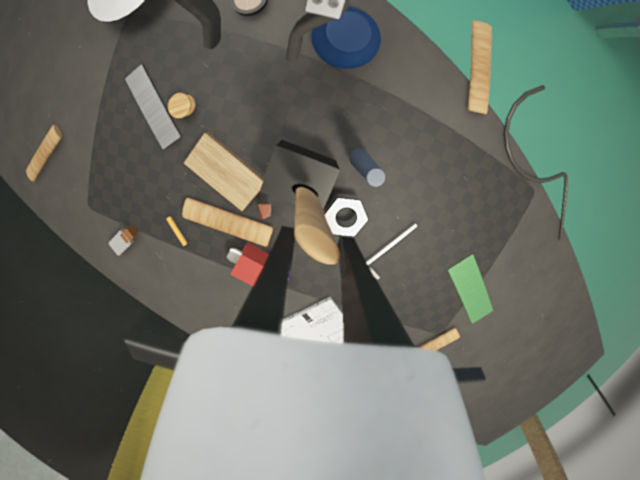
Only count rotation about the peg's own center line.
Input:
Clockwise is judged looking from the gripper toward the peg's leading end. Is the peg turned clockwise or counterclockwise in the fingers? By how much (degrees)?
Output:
32 degrees clockwise
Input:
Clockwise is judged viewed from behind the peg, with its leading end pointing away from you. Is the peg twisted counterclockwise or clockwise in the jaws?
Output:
clockwise
